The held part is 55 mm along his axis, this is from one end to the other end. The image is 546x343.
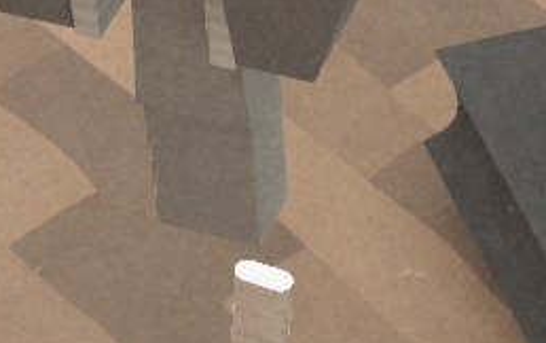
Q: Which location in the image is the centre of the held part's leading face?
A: [223, 209]
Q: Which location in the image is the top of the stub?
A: [263, 275]
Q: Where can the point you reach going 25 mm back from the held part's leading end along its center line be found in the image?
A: [204, 11]
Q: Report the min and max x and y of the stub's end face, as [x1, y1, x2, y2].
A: [234, 260, 292, 290]
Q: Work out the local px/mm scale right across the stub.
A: 10.4
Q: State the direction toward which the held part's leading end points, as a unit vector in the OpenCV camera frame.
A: [0.03, 0.77, 0.64]
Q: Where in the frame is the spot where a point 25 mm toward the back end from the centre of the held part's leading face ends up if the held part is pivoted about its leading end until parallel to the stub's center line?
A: [230, 18]
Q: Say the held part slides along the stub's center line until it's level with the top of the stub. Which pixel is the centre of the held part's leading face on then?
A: [221, 262]
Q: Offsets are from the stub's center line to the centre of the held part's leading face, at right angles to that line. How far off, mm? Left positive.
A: 4 mm
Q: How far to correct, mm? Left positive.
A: -4 mm
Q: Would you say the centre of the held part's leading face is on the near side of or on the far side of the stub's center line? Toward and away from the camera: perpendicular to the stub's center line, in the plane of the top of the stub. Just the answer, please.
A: Far side
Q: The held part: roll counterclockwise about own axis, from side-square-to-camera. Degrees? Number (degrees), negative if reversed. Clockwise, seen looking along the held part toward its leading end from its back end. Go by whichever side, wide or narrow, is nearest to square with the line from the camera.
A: -26
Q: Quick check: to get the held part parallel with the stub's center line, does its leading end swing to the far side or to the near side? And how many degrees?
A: Far side, 2°
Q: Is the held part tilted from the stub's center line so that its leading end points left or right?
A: Right
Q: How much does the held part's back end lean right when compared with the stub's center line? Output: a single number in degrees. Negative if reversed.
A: -5
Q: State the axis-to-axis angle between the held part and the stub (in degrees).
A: 6°
